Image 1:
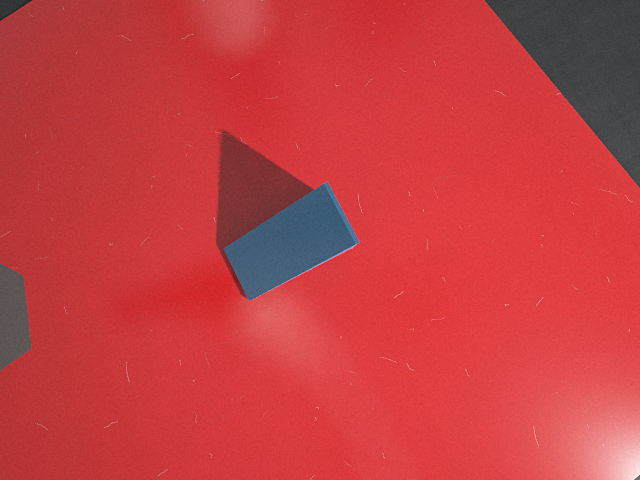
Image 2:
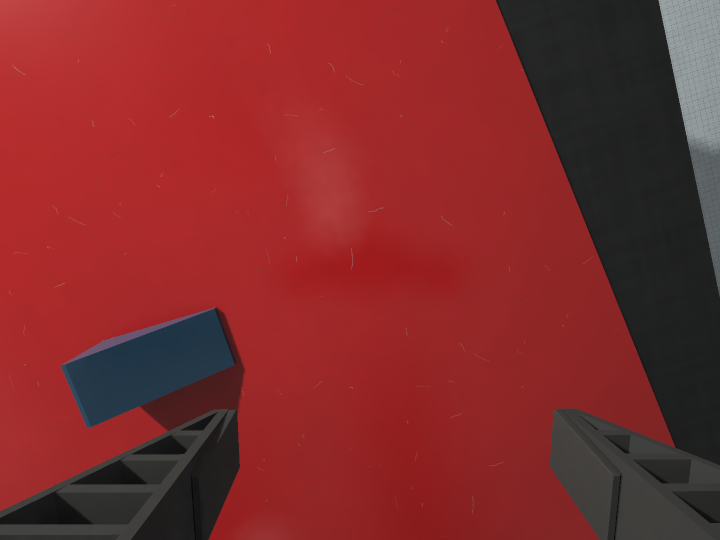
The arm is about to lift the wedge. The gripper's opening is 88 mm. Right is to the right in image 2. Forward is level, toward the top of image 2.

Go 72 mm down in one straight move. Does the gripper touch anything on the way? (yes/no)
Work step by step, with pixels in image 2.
Path of the gripper's tip: [395, 438] to [382, 351]
Height above the table: 108 mm to 36 mm
Nothing is in the way.
Answer: no
